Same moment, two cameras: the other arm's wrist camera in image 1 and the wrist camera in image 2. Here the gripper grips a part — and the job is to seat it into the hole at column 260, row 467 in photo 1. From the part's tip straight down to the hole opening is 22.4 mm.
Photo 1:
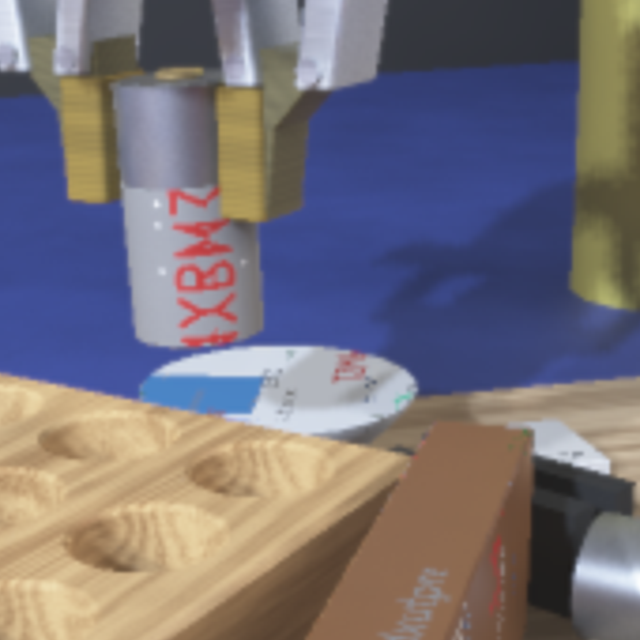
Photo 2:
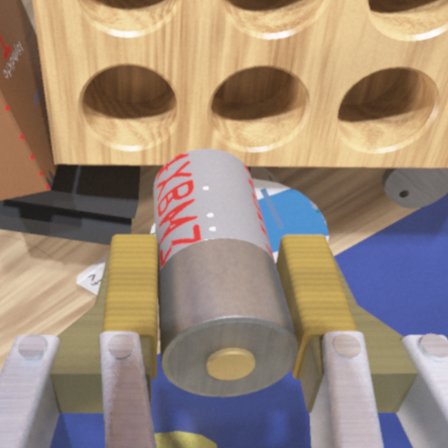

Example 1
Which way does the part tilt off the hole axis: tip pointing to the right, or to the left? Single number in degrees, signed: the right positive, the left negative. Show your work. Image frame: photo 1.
Tip at (200, 330)
50 mm back along its center line: (179, 77)
If it were straight, that would be at (189, 77)
The difference has a component of 10.2 px to the left
At about 5.27 px/mm, that's 10.2 / 5.27 = 1.9 mm
Its tail end leans asin(1.9 / 50) = 2° that way, so its tip points to the right
So: 2
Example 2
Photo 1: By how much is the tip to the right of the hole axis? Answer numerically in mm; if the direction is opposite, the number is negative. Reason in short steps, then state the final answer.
Tip at (200, 330), hole at (260, 467)
Gap along the axis ≈ 22.4 mm
Pushed straight in, it lands at (204, 434)
Its miss has a component of 55.0 px to the left
Scale that way ≈ 4.98 px/mm
Offset = 55.0 / 4.98 = 11.0 mm
So: -11.0
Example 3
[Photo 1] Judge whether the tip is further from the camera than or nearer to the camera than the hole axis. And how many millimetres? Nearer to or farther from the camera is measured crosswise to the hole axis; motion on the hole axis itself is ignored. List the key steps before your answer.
Photo 1: tip at (200, 330), hole at (260, 467)
Photo 2: tip at (202, 187), hole at (129, 109)
Let g be the gap along the axis, d the offset away from photo 1's camera, and s the offset to the right in photo 1
s ≈ -11.0 mm
In photo 1 it looks 27.9 mm out along the axis: 0.93 g + 0.37 d + 0.01 s = 27.9
In photo 2 it looks 21.1 mm across the axis (right is positive): 0.65 d - 0.76 s = 21.1
Solving: g = 22.3 mm, d = 19.6 mm
So: 19.6 mm further
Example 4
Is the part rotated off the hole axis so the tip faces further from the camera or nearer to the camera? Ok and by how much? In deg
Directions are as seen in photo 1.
1 deg nearer
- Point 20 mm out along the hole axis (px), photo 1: (257, 370)
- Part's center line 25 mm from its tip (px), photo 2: (214, 259)
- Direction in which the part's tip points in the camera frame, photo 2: [-0.05, -0.58, 0.81]
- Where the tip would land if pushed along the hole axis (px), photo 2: (198, 138)
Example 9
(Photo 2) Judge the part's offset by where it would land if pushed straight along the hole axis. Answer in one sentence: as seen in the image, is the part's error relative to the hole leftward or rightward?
Its error is rightward.
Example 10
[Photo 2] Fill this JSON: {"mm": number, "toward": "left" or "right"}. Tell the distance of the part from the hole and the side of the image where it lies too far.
{"mm": 20.0, "toward": "right"}
